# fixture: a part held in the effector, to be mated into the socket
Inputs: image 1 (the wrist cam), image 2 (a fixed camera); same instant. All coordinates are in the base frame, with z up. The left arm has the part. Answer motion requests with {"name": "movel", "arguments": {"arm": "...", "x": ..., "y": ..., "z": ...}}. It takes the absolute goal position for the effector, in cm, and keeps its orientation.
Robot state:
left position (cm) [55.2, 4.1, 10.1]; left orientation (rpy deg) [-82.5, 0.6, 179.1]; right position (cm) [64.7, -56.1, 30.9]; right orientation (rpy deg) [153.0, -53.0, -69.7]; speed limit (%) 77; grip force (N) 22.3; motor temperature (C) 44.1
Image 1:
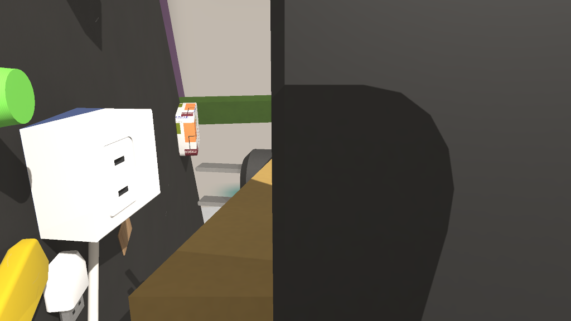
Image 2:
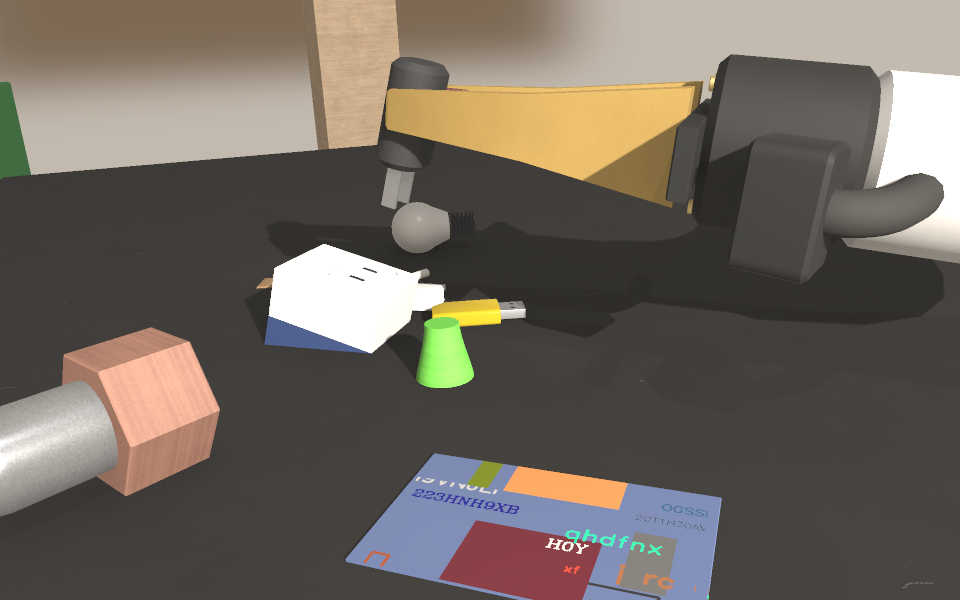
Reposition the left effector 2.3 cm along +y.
{"name": "movel", "arguments": {"arm": "left", "x": 55.2, "y": 6.4, "z": 10.1}}

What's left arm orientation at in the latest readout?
[-82.5, 0.6, 179.1]
